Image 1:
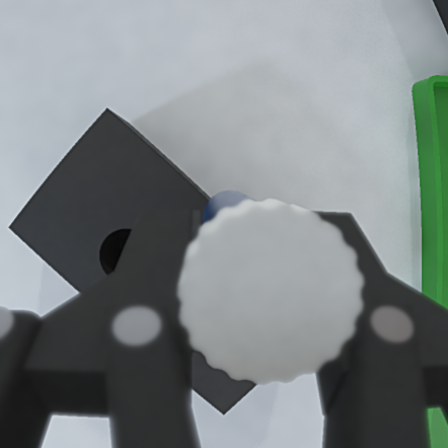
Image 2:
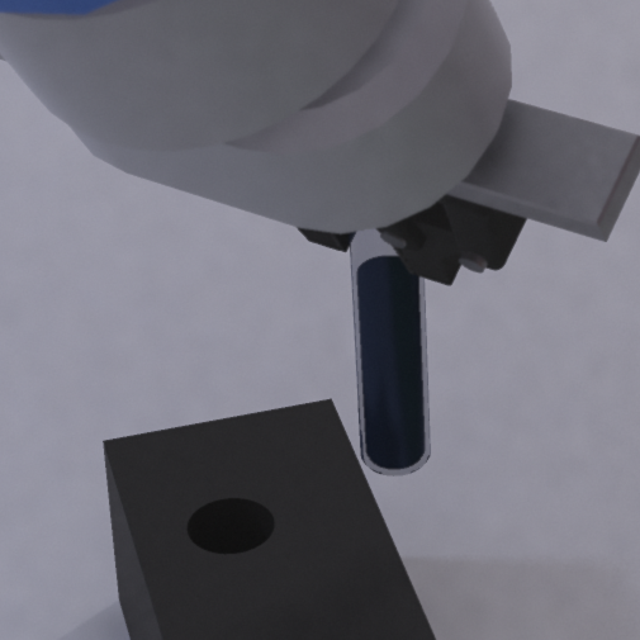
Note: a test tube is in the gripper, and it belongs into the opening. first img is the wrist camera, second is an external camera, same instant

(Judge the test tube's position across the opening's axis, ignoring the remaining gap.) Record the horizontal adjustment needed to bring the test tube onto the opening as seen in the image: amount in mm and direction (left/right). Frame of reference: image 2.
31 mm left

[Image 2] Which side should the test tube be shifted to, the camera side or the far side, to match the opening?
The far side, 5 mm.

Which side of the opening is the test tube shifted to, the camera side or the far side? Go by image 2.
The camera side, 5 mm.

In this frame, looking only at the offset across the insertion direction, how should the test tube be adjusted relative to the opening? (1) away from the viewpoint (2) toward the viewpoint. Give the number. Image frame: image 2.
1
